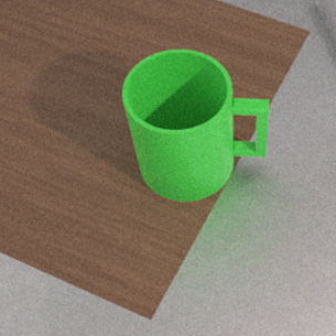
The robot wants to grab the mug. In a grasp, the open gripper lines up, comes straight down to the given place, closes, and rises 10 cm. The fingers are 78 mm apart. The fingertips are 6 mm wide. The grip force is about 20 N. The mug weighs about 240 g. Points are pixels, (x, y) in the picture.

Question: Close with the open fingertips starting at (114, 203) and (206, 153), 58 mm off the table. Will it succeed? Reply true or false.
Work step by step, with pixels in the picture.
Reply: Way in: a finger hits the mug at (205, 125).
Answer: false
